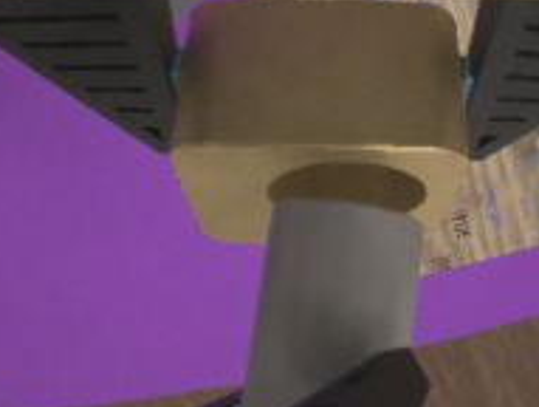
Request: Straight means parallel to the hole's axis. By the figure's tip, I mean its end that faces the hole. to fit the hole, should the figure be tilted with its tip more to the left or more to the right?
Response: left
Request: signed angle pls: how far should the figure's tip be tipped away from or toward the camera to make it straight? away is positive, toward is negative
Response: +9°
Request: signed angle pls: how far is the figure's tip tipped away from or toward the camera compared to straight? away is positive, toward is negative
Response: -9°
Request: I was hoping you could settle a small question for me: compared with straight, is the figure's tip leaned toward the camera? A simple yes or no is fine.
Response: Yes
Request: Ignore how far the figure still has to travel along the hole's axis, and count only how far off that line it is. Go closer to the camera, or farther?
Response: Farther.
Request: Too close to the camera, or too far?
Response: Too close.
